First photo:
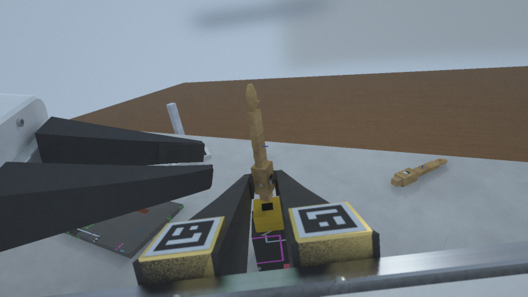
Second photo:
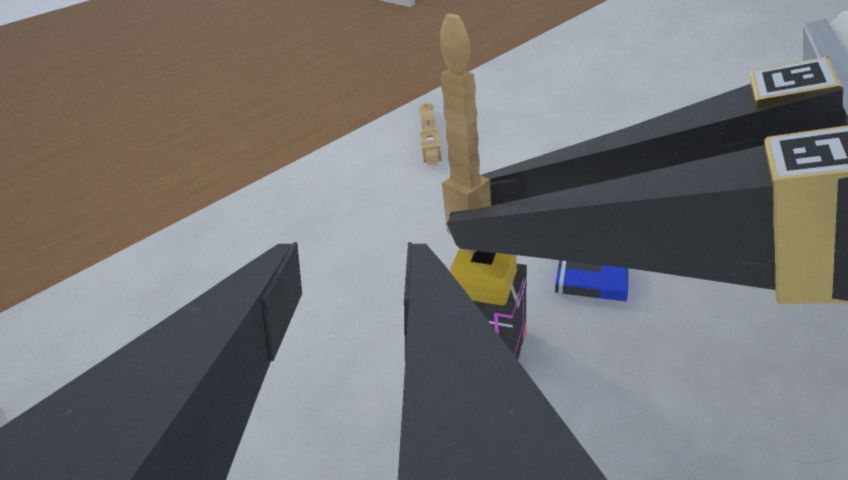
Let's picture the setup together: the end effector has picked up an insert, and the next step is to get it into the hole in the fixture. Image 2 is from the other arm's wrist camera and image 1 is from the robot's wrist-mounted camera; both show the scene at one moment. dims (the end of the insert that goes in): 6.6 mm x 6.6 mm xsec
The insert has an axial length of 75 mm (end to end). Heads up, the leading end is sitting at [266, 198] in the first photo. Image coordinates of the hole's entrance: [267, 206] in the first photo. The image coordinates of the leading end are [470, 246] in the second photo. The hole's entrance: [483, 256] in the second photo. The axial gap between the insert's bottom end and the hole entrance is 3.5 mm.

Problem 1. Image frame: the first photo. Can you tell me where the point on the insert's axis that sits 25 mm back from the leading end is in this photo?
[261, 165]
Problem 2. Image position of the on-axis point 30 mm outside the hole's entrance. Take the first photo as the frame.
[261, 167]
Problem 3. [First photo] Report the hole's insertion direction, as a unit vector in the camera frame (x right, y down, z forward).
[0.12, 0.89, 0.43]
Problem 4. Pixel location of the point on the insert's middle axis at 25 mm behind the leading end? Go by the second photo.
[465, 183]
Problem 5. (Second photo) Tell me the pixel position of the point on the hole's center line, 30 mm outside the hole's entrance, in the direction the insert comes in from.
[479, 181]
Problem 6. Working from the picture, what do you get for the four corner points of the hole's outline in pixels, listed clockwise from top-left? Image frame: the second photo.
[476, 248], [496, 250], [491, 264], [470, 261]
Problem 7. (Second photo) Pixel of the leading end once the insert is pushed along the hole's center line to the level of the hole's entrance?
[471, 254]
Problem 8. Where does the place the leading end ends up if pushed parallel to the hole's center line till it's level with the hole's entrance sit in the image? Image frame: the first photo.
[267, 202]
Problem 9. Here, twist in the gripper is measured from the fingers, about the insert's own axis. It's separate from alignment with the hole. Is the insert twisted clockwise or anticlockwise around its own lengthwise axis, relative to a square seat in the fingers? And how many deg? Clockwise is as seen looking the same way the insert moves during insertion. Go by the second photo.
26° clockwise
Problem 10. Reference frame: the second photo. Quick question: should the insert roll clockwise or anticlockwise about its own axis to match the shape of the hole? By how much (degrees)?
26° anticlockwise
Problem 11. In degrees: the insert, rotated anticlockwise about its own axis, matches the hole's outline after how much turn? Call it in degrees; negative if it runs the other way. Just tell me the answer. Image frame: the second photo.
+26
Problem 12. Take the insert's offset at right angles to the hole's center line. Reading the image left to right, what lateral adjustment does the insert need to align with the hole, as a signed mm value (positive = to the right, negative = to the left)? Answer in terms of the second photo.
+4 mm
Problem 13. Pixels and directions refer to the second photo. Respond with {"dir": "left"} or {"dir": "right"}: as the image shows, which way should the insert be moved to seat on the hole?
{"dir": "right"}
